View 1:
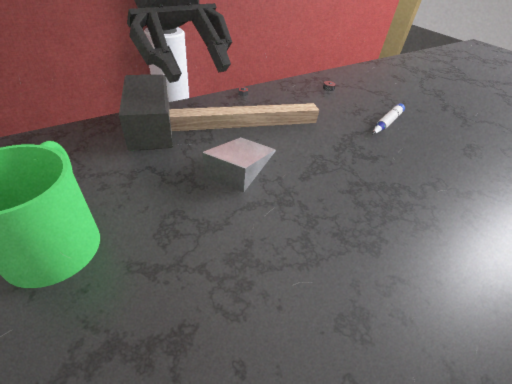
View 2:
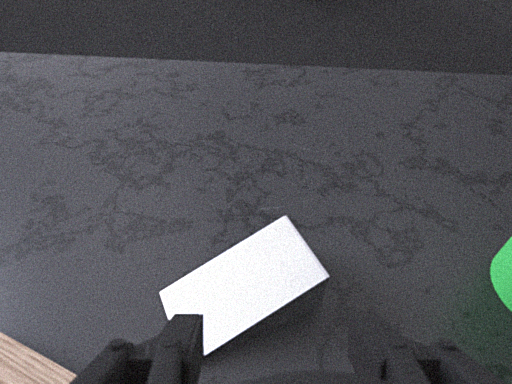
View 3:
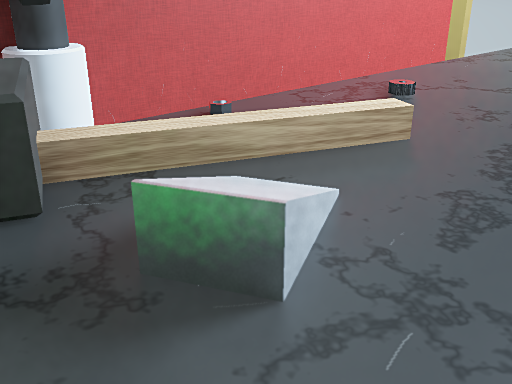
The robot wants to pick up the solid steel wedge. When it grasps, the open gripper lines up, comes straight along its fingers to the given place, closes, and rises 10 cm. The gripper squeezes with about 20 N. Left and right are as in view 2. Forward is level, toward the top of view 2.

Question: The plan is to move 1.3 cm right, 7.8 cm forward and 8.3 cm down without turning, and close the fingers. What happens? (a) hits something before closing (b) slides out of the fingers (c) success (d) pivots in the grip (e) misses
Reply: a

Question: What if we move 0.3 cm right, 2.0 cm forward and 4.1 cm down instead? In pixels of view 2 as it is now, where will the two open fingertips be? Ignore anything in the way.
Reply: (220, 330) and (329, 330)

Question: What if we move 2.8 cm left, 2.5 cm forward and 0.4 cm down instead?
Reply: (144, 278) and (269, 279)

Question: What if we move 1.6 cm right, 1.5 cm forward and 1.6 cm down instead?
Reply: (248, 316) and (371, 316)

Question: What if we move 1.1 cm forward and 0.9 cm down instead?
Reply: (208, 318) and (338, 319)

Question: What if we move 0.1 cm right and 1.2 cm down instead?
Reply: (208, 348) and (343, 348)

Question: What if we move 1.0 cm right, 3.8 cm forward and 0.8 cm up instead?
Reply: (234, 238) and (358, 239)
